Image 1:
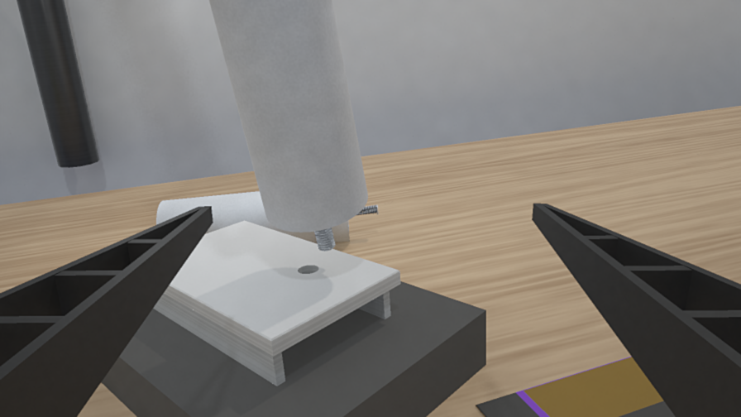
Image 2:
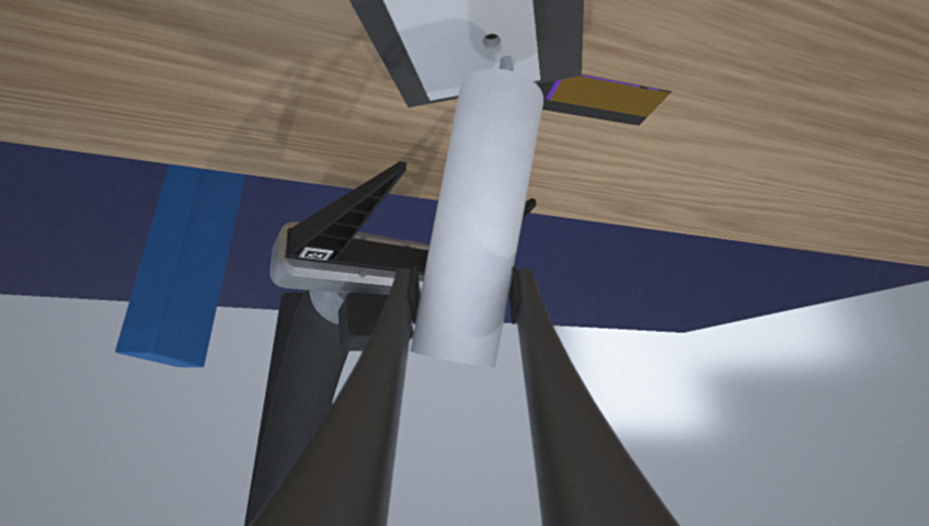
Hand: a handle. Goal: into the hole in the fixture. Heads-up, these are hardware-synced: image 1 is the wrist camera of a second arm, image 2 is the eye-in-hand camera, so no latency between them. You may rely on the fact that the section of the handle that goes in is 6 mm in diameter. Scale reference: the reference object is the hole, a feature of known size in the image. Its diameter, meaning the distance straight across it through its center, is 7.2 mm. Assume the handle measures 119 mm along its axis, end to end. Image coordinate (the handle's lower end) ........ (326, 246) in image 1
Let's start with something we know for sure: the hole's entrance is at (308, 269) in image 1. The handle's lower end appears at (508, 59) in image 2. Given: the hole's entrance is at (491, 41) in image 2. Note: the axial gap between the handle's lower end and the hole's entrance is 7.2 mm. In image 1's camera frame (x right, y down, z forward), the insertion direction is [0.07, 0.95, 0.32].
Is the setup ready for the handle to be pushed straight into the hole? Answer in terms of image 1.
No. Swing the handle's back end 6 degrees right and 12 degrees to the far side, pivoting on its leading end. Shift the handle 6.9 mm left and 0.8 mm to the near side. Then slide it straight in.
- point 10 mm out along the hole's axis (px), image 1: (305, 241)
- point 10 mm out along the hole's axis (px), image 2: (492, 60)
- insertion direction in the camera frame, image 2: [0.00, -0.94, 0.34]
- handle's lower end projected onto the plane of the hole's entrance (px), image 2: (507, 46)
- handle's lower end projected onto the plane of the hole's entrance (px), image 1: (328, 266)
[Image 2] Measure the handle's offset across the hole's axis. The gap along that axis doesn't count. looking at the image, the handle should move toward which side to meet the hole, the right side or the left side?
the left side
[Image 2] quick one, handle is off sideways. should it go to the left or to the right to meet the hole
to the left
